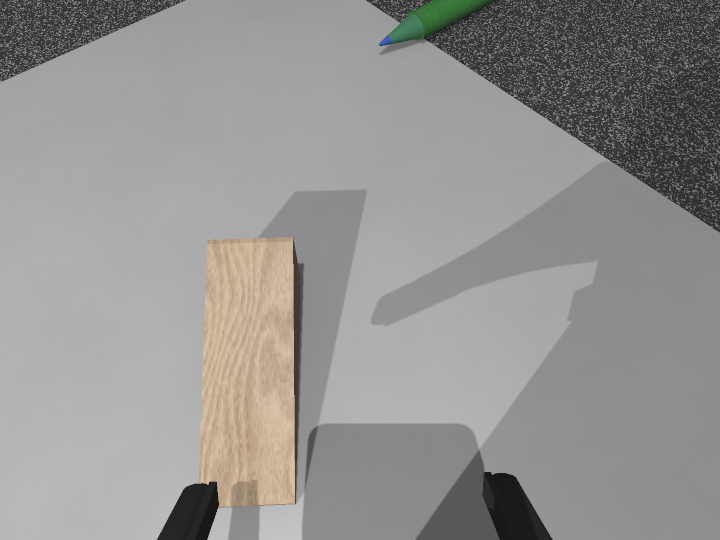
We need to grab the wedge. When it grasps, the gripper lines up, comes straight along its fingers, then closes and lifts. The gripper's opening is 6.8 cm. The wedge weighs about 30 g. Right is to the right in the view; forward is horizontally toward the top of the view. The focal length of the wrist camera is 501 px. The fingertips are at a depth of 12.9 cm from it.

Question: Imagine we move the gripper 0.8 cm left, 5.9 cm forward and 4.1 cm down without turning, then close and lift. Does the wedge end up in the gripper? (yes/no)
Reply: no

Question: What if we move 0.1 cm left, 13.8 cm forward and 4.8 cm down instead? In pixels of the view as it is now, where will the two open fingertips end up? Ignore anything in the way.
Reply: [280, 192] and [421, 190]

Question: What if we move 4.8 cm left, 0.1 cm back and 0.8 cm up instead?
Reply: [6, 490] and [291, 481]
